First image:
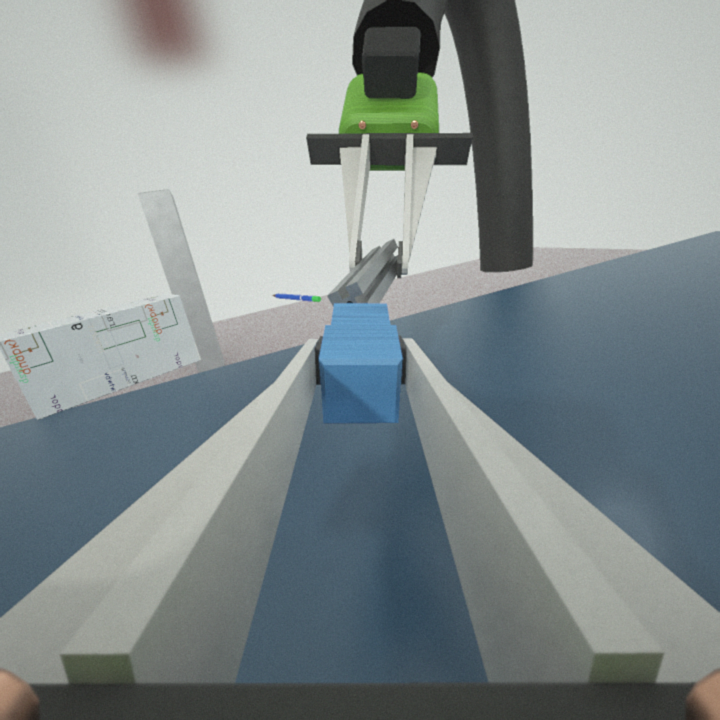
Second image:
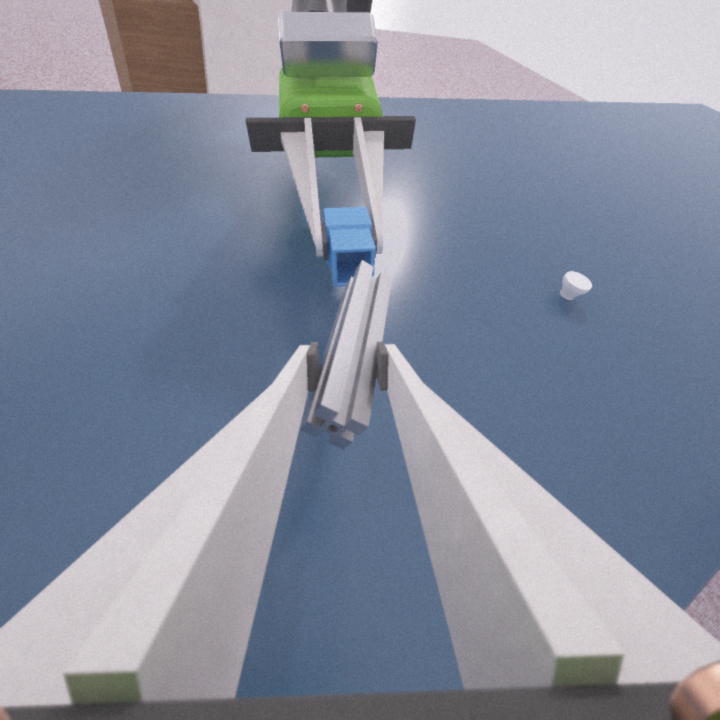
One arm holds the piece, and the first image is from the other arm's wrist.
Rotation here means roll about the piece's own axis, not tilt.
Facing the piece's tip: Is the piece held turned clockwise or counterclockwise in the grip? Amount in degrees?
Counterclockwise, 29°
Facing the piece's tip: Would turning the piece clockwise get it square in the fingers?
Yes
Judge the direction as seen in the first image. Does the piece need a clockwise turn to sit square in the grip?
Yes
